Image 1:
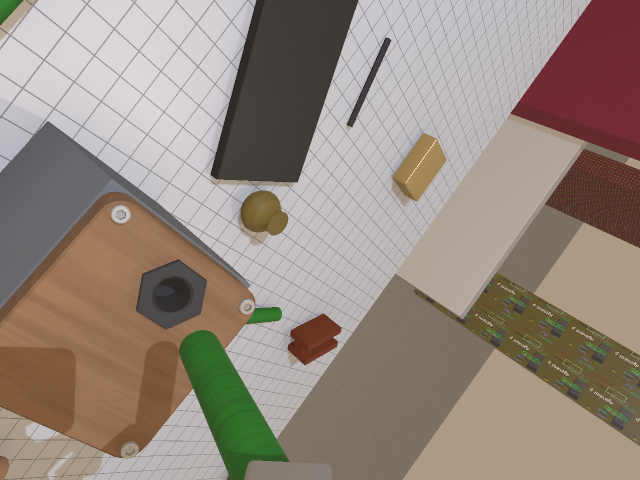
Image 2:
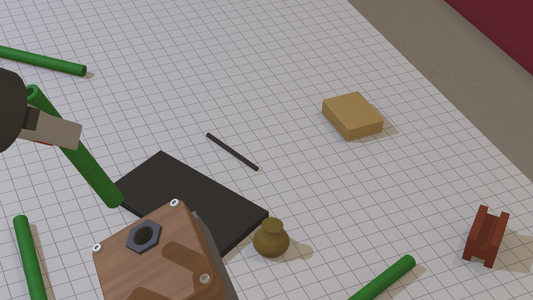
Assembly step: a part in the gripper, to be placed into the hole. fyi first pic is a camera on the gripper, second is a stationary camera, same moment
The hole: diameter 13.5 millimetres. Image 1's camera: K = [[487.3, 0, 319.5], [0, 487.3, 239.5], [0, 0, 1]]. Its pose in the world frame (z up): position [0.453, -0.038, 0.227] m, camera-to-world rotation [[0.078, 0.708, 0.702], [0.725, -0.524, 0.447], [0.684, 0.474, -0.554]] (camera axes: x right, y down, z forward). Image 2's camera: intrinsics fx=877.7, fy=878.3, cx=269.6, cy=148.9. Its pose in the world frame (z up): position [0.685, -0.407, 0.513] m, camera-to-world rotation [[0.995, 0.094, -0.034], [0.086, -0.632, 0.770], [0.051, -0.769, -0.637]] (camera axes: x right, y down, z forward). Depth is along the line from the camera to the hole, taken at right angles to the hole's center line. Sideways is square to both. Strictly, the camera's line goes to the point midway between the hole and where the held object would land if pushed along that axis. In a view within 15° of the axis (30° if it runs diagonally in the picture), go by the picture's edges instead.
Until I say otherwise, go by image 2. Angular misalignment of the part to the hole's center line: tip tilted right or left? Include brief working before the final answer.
Tip at [114, 200]
50 mm back along its center line: [75, 151]
If it were straight, that would be at [72, 151]
The difference has a component of 2.5 px right
At about 1.76 px/mm, that's 2.5 / 1.76 = 1.4 mm
Its back end leans asin(1.4 / 50) = 2° that way, so its tip points left
Answer: Left
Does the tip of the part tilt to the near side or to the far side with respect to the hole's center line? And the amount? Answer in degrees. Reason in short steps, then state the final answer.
If it were straight, the part would be seen about 49° from end-on
It's seen about 46° from end-on
Its back end leans 49 - 46 = 3° to the near side, so its tip points to the far side
Answer: Far side, 3°
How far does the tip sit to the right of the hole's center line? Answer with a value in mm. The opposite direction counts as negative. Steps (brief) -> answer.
Tip at [114, 200], hole at [142, 235]
Gap along the axis ≈ 40.2 mm
Pushed straight in, it lands at [145, 235]
Its miss has a component of 1.7 px right
Scale that way ≈ 1.56 px/mm
Offset = 1.7 / 1.56 = 1.1 mm
Answer: 1.1
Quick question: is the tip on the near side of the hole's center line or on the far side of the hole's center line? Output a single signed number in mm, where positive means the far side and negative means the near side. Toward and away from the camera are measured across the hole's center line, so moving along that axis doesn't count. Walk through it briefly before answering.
Image 2: tip at [114, 200], hole at [142, 235]
Image 1: tip at [199, 348], hole at [173, 295]
Let g be the gap along the axis, d the offset away from image 2's camera, and s the offset to the right in image 2
s ≈ 1.1 mm
In image 2 it looks 27.7 mm out along the axis: 0.72 g + 0.7 d = 27.7
In image 1 it looks 17.2 mm out along the axis: 0.38 g - 0.59 d + 0.71 s = 17.2
Solving: g = 40.3 mm, d = -1.9 mm
Answer: -1.9
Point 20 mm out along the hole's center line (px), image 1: [184, 316]
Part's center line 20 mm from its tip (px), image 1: [217, 385]
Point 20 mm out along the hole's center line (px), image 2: [128, 218]
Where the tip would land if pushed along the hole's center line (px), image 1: [173, 301]
